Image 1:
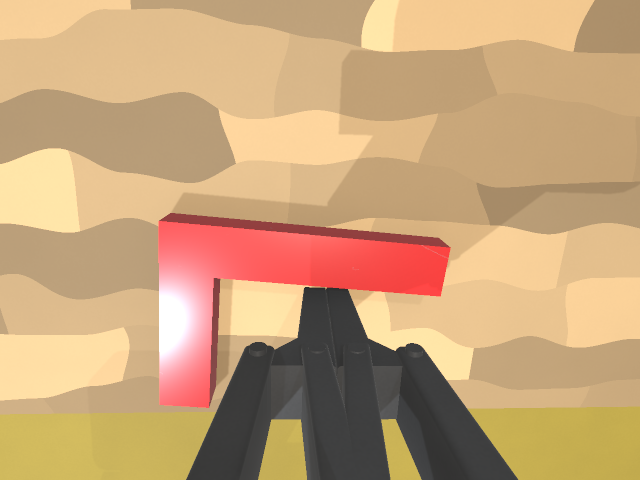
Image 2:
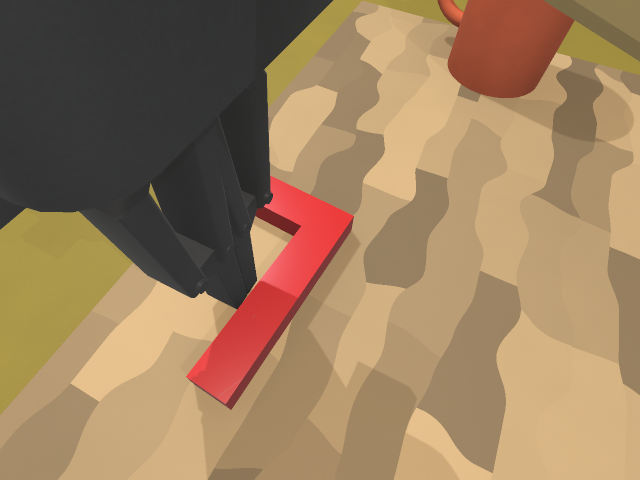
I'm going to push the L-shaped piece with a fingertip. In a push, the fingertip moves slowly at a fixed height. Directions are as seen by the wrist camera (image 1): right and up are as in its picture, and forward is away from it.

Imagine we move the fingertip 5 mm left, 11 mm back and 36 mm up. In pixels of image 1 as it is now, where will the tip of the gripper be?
(310, 211)

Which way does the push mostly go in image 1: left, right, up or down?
up

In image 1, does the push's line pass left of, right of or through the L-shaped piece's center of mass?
Right of it

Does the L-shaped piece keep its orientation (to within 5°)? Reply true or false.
false
